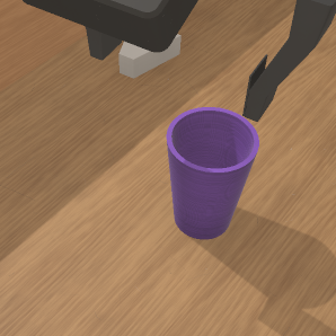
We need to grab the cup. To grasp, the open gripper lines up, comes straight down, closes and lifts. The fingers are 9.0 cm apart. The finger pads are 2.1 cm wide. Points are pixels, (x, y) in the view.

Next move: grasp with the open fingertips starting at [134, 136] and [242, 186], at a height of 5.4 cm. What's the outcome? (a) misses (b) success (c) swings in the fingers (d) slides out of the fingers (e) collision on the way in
e
